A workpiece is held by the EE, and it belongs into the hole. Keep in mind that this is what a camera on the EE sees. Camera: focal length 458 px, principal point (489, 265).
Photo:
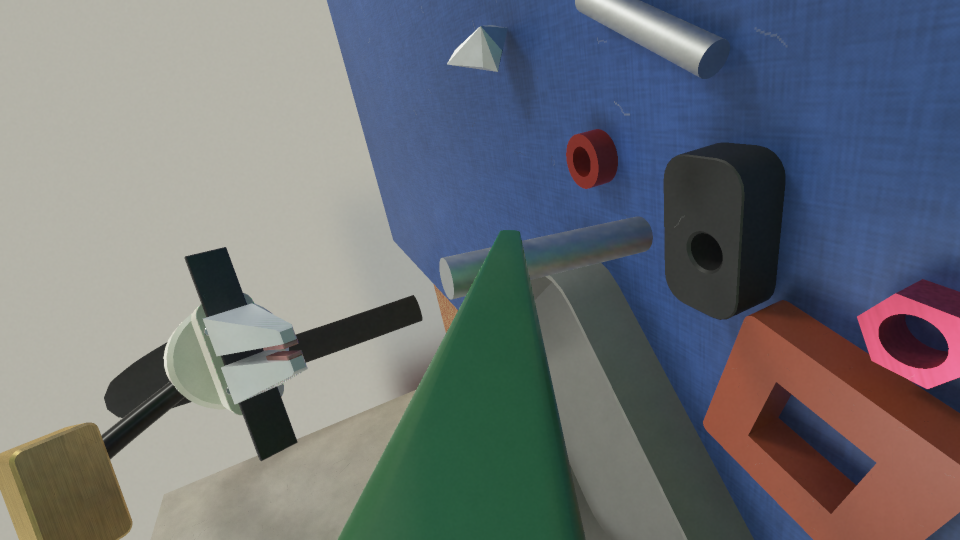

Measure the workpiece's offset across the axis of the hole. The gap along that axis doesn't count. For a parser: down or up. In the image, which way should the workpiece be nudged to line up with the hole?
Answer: down
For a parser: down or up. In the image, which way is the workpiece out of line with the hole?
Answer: up
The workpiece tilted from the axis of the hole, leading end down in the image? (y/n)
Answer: yes
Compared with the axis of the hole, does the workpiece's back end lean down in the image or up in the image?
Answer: up
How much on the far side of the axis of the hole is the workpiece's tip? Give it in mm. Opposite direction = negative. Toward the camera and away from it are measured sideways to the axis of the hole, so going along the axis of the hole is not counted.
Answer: 2.5
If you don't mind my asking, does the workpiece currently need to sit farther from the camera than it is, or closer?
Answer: closer
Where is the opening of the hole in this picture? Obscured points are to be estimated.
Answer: (703, 252)
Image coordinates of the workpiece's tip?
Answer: (639, 234)
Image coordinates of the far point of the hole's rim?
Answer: (690, 256)
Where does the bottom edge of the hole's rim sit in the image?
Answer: (711, 270)
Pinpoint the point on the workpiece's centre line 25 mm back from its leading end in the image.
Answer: (568, 250)
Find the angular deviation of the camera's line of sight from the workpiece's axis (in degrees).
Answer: 51
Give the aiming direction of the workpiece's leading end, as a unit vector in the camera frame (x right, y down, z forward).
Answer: [0.91, -0.21, 0.35]
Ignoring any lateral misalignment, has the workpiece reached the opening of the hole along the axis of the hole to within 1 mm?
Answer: no
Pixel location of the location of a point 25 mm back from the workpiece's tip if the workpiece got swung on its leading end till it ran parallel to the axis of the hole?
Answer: (569, 259)
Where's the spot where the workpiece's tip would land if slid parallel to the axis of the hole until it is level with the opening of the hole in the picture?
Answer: (682, 218)
